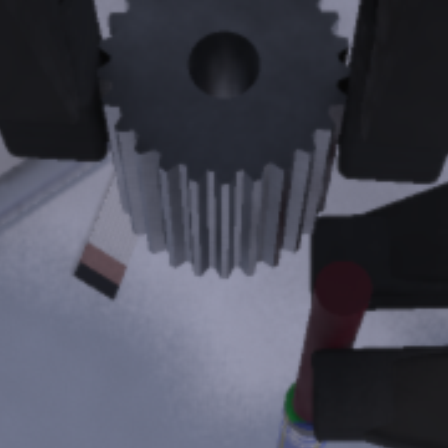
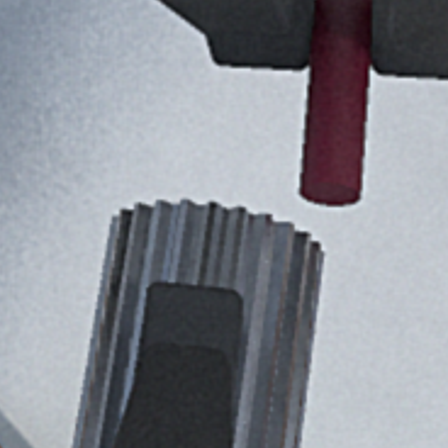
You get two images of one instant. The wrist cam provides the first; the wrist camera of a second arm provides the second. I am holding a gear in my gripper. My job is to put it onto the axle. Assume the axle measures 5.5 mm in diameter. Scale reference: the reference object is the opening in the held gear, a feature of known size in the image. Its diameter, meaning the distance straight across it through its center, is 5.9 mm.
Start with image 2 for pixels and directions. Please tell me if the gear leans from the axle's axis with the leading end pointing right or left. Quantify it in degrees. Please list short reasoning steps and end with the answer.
Leading end at (217, 241)
10 mm back along its center line: (203, 341)
If it were straight, that would be at (208, 342)
The difference has a component of 4.9 px left
At about 10.71 px/mm, that's 4.9 / 10.71 = 0.5 mm
Its rear end leans asin(0.5 / 10) = 3° that way, so its leading end points right
Answer: right, 3°

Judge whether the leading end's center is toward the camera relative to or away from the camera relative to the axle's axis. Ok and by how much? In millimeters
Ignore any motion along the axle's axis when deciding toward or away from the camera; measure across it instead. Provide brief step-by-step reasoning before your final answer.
Image 2: leading end at (217, 241), axle at (330, 195)
Image 1: leading end at (223, 178), axle at (343, 288)
Let g be the gap along the axis, d the offset away from image 2's camera, and s the offset to the right in image 2
s ≈ -9.8 mm
In image 2 it looks 5.2 mm out along the axis: 0.93 g + 0.37 d + 0.02 s = 5.2
In image 1 it looks -14.1 mm across the axis (right is positive): -0.98 d + 0.18 s = -14.1
Solving: g = 0.8 mm, d = 12.6 mm
Answer: away, 12.6 mm

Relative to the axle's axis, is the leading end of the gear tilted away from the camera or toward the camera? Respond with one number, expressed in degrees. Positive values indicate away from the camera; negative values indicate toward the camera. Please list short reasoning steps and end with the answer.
If it were straight, the gear would be seen about 71° from end-on
It's seen about 70° from end-on
Its rear end leans 71 - 70 = 1° toward the camera, so its leading end points away from the camera
Answer: 1

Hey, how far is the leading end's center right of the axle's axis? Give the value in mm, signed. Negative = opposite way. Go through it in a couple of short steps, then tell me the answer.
Leading end at (217, 241), axle at (330, 195)
Gap along the axis ≈ 0.9 mm
Pushed straight on, it lands at (218, 232)
Its miss has a component of 107.4 px left
Scale that way ≈ 10.95 px/mm
Offset = 107.4 / 10.95 = 9.8 mm
Answer: -9.8

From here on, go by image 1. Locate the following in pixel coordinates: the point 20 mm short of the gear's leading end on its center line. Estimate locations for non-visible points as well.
(224, 81)

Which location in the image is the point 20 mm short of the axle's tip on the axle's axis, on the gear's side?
(361, 220)

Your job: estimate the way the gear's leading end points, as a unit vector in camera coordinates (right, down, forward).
[0.00, 0.19, 0.98]

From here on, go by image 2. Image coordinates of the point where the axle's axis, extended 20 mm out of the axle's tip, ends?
(313, 419)

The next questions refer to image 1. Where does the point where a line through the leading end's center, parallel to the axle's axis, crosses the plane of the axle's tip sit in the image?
(223, 181)

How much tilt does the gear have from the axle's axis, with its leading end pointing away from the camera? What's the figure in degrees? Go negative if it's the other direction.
-3

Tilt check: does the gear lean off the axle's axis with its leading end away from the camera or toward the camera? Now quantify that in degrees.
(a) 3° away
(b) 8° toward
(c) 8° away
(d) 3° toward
d
